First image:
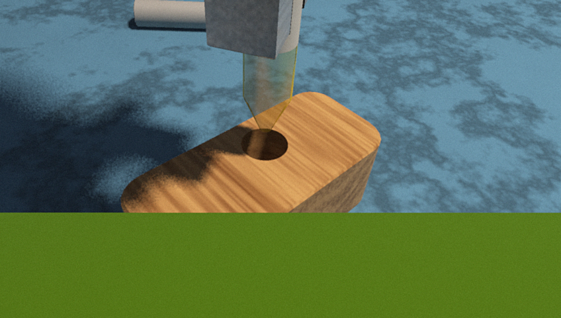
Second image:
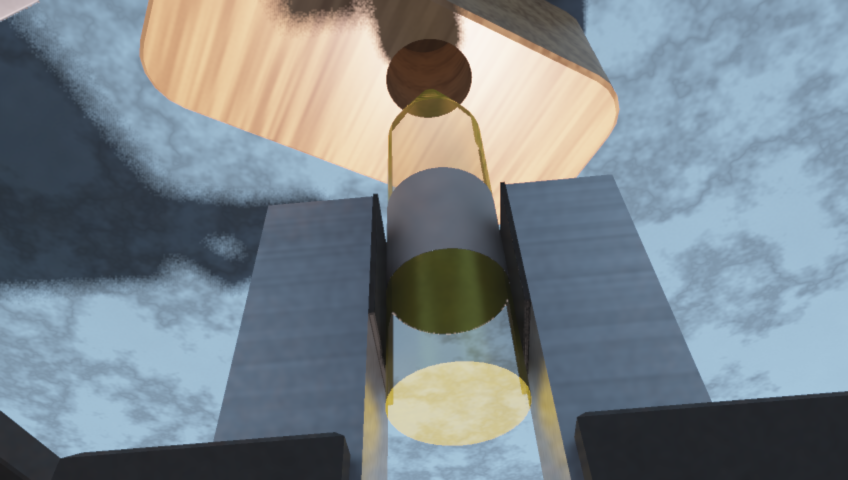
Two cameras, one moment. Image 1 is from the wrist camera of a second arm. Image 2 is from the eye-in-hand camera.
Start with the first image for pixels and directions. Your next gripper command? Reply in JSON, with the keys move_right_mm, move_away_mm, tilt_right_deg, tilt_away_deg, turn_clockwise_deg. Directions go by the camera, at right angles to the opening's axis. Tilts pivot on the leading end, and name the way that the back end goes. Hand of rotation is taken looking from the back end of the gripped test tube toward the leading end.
{"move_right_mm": 0.0, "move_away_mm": 0.0, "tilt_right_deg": 0, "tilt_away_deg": 0, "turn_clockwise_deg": 0}
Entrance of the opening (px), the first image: x=264, y=143
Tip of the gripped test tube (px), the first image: x=265, y=128
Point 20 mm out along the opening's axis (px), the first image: x=267, y=95
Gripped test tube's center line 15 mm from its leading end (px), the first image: x=267, y=90
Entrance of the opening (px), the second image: x=429, y=80
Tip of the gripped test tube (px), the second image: x=430, y=98
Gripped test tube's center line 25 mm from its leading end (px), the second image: x=438, y=182
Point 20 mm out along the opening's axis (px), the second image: x=434, y=138
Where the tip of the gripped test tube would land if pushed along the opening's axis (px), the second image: x=429, y=80
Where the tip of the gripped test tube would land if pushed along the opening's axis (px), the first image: x=264, y=143
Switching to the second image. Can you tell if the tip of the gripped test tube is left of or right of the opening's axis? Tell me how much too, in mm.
0.0 mm
